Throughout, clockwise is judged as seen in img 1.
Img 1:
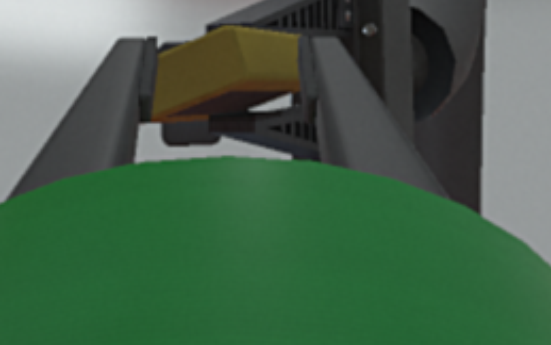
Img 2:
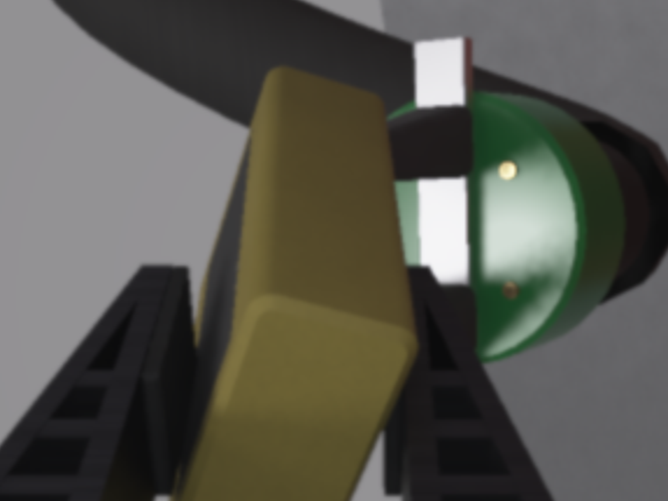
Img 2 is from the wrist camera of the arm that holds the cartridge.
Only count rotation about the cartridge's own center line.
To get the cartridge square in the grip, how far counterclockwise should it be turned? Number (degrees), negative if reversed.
-19.0

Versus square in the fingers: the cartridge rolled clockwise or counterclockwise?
counterclockwise
